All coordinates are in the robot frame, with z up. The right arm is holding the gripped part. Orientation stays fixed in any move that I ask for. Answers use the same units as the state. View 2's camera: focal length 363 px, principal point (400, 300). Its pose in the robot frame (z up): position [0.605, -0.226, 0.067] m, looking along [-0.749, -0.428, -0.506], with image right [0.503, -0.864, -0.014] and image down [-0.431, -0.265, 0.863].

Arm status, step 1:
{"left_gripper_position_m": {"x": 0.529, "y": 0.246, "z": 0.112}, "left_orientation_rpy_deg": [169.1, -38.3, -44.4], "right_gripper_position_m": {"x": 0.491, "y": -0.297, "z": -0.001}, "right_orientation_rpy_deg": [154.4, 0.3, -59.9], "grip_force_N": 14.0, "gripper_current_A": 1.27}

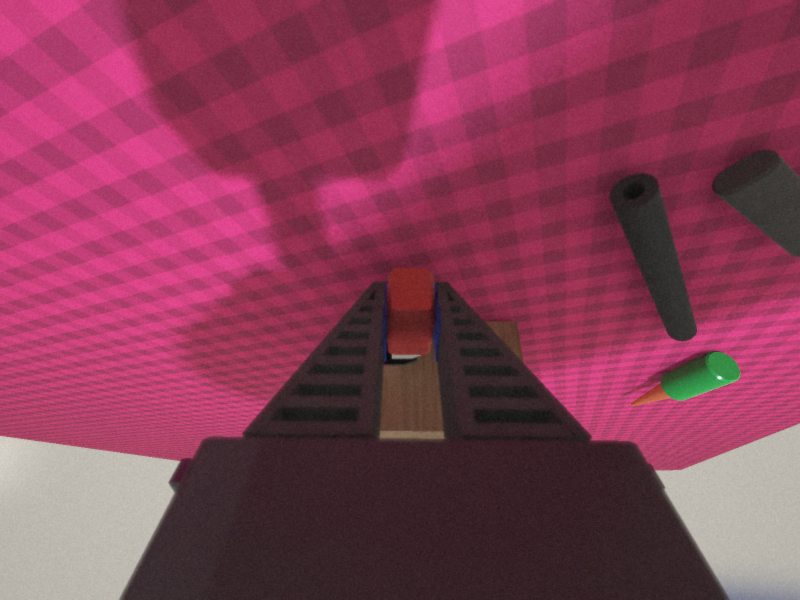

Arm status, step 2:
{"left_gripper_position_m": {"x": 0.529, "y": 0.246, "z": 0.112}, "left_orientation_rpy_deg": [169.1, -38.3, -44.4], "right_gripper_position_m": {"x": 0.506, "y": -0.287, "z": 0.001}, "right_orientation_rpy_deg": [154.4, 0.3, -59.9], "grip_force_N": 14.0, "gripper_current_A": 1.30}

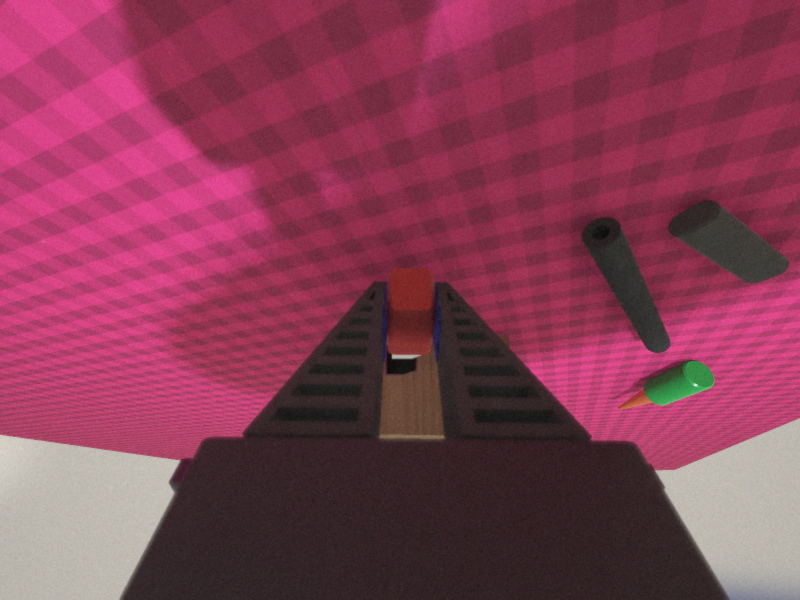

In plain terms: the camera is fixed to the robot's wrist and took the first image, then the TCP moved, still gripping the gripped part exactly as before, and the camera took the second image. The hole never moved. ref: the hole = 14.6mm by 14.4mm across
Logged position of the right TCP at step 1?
{"x": 0.491, "y": -0.297, "z": -0.001}
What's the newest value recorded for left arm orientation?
[169.1, -38.3, -44.4]
